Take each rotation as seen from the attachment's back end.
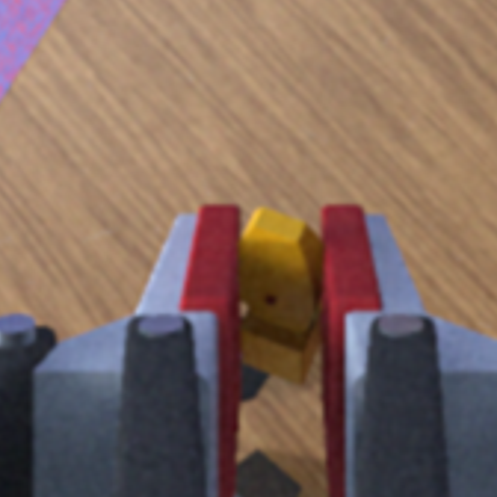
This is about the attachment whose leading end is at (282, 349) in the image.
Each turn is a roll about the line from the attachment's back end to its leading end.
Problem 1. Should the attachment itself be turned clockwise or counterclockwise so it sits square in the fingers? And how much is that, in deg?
Counterclockwise, 23°

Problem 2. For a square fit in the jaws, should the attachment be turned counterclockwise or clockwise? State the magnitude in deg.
Counterclockwise, 23°
